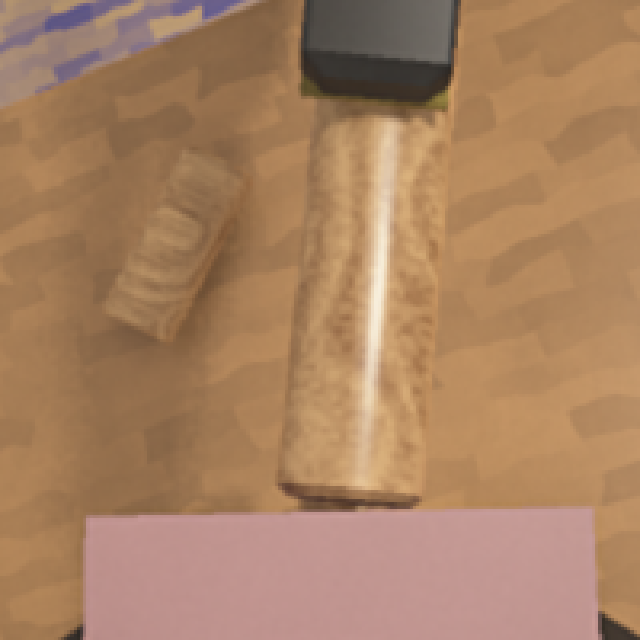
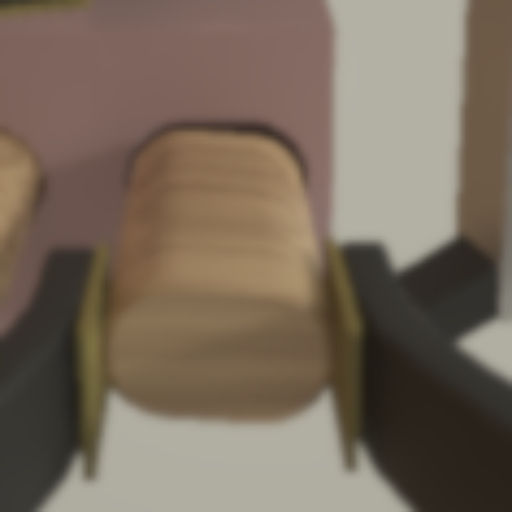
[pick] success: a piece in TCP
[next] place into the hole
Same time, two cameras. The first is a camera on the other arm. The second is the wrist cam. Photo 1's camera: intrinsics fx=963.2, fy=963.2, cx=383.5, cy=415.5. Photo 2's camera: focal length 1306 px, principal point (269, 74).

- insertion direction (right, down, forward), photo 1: [0.02, 0.99, -0.12]
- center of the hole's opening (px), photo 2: (216, 178)
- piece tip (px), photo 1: (351, 502)
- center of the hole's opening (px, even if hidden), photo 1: (352, 515)
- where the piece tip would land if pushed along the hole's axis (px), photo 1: (351, 515)
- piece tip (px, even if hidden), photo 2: (216, 183)
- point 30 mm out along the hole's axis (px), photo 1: (348, 284)
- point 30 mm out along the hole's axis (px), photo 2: (217, 261)
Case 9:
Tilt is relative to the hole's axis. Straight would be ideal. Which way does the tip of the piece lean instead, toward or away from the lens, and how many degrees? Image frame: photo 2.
Away from the lens, 6°
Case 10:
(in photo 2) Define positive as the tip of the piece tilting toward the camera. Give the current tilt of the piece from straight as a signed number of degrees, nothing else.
-6
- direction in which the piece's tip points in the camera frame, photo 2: [-0.04, -0.22, 0.97]
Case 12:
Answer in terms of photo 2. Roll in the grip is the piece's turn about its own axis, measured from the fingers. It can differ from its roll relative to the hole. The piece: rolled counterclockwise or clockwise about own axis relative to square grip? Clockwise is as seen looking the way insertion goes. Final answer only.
clockwise
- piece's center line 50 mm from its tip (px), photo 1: (384, 127)
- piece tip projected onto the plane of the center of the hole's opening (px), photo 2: (216, 179)
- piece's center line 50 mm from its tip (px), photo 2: (218, 301)
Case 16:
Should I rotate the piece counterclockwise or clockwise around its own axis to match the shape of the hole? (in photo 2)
counterclockwise
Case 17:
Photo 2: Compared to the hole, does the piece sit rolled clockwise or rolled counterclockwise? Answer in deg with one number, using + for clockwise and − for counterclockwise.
6
